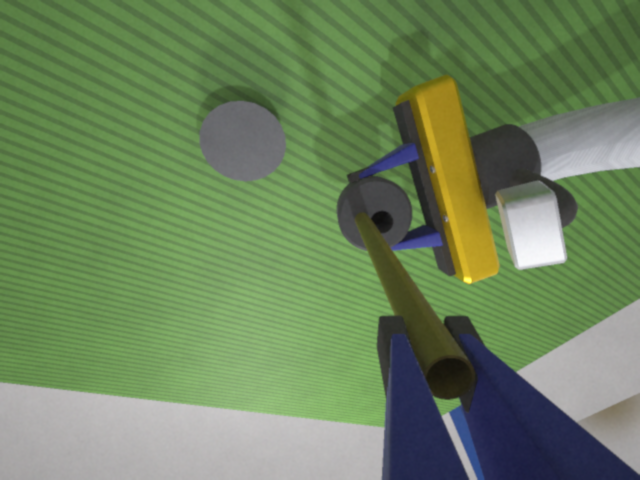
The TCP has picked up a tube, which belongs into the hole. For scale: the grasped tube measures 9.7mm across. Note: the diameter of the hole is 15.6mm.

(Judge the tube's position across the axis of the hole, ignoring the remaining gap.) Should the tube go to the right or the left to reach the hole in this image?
The right
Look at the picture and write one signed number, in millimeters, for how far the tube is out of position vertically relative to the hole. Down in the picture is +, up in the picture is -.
-2.0 mm
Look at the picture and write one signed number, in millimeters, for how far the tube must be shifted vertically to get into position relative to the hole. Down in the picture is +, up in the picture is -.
+2.0 mm
